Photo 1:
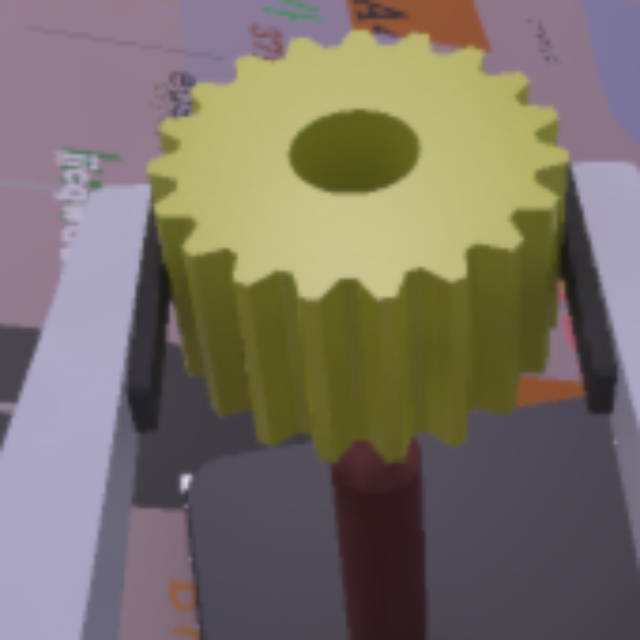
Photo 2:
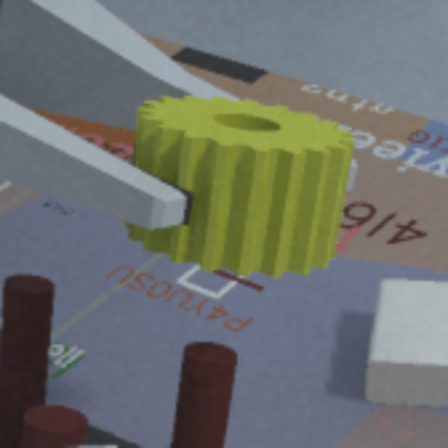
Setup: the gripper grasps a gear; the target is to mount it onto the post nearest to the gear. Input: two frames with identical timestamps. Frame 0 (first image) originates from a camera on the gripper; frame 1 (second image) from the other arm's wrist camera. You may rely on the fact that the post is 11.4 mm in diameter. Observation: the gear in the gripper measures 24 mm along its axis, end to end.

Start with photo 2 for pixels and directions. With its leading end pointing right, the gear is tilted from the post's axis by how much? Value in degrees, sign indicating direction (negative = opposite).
0
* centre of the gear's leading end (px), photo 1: (365, 313)
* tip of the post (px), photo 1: (375, 455)
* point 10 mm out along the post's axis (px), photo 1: (371, 403)
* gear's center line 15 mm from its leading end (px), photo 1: (358, 214)
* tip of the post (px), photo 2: (210, 352)
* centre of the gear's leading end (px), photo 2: (229, 240)
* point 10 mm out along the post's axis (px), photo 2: (217, 307)
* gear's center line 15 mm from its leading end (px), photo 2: (240, 166)
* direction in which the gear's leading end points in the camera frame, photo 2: [-0.14, 0.88, 0.46]
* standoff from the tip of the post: 25 mm
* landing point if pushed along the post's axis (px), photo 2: (213, 353)
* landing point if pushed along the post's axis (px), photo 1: (375, 450)
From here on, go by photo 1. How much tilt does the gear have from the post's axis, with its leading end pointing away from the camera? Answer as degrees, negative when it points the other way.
0
